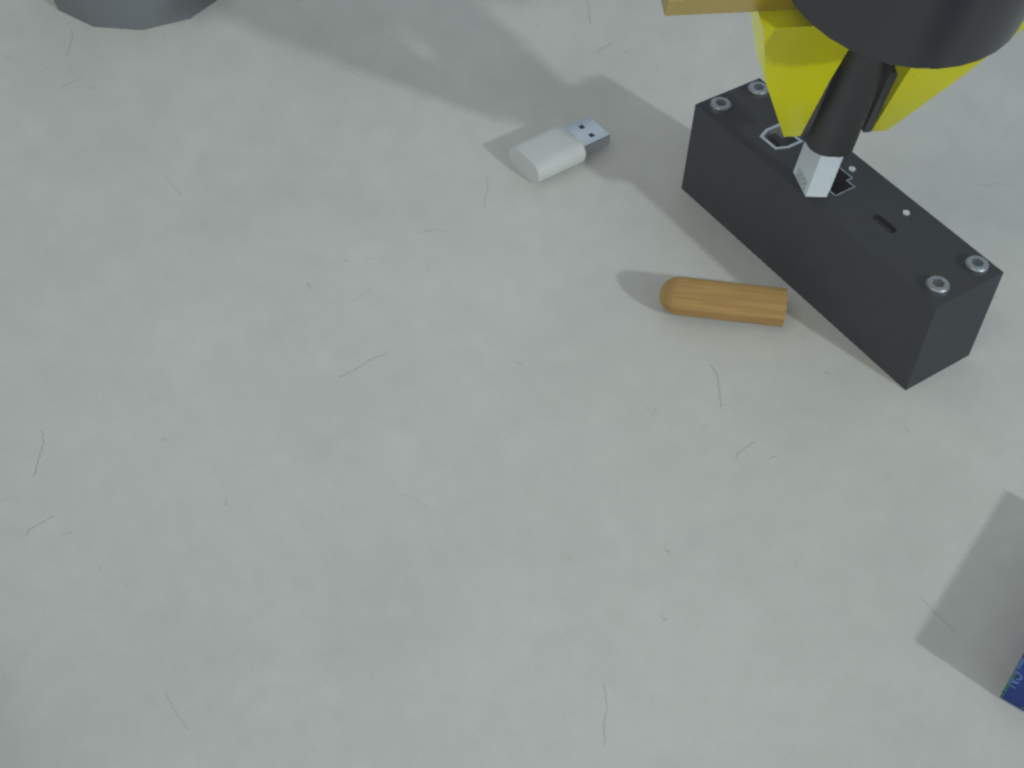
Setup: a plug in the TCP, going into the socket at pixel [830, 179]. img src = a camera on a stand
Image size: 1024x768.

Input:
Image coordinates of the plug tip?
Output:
(809, 185)
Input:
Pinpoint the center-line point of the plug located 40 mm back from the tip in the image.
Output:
(855, 66)
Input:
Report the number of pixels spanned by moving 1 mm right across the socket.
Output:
3.4
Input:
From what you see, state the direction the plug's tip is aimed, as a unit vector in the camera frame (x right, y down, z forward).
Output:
[-0.17, 0.71, 0.68]
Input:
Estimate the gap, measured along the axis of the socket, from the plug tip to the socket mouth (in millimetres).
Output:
4 mm
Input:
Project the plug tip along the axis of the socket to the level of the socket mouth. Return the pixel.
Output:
(806, 195)
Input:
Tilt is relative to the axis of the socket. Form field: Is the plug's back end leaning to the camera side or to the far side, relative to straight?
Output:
The back end leans 7° to the far side.
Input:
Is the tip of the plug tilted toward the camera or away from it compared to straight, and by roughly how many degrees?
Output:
Toward the camera, 7°
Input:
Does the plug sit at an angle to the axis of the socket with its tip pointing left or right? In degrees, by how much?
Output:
left, 6°
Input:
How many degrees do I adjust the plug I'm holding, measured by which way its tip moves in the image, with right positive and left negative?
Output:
6°
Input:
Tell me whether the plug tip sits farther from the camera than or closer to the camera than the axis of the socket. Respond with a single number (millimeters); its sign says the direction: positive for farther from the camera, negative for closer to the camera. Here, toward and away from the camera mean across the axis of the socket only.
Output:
-10
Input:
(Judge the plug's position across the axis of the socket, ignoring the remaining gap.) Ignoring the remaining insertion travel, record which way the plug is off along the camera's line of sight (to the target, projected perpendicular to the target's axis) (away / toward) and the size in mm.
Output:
Toward, 10 mm
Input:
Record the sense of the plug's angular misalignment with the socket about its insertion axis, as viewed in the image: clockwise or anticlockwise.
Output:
clockwise
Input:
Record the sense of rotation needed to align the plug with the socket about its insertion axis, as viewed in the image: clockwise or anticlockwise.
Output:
anticlockwise
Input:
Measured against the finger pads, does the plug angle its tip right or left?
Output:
left
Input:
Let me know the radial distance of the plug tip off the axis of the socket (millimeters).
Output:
11 mm
